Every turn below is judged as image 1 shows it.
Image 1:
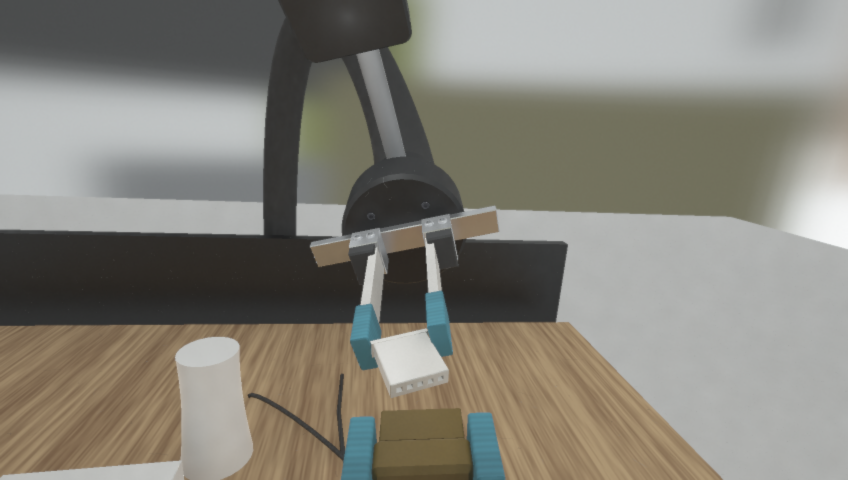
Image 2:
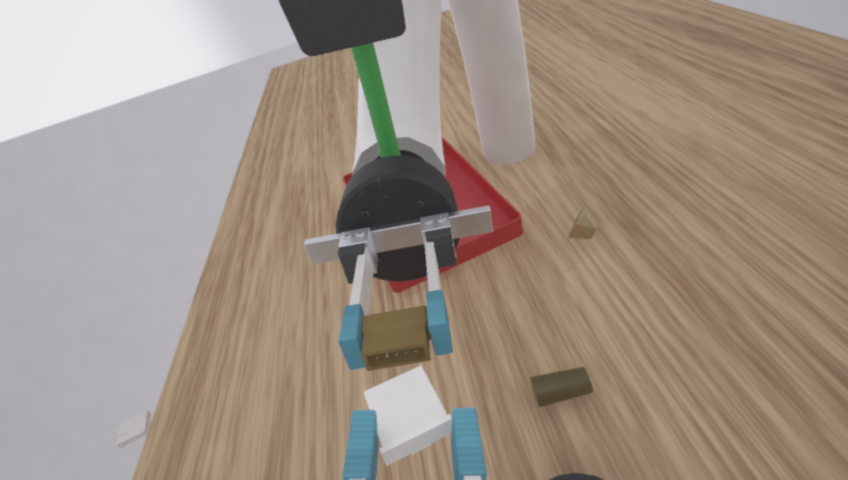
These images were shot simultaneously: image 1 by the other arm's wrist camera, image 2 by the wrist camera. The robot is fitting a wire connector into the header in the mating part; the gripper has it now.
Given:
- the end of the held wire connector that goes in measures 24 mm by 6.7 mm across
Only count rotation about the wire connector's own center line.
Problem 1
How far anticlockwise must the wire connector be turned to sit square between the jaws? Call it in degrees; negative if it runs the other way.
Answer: 13
